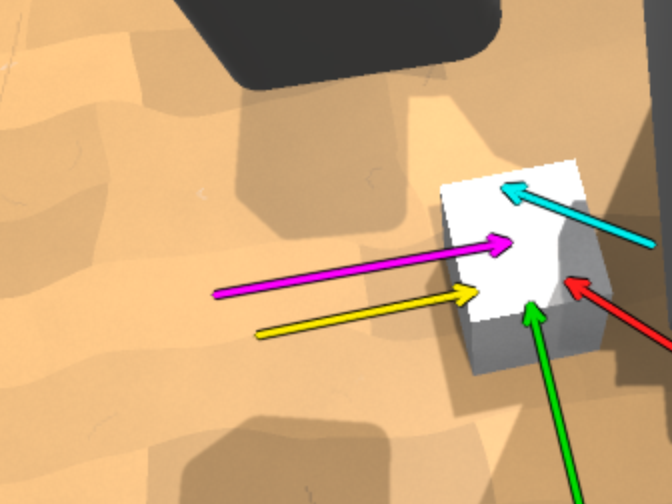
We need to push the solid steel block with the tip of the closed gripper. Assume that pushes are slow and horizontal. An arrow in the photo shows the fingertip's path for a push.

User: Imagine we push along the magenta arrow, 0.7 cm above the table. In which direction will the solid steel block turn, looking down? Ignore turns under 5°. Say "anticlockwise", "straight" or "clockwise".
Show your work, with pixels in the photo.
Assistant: The push goes from (215, 294) to (507, 242).
In the photo, it goes mostly right.
The center of mass is at (522, 271). Projected to the push's height, it's at (521, 284).
The push's line passes above the center of mass.
Pushing right, above the center of mass, turns it clockwise.
Answer: clockwise
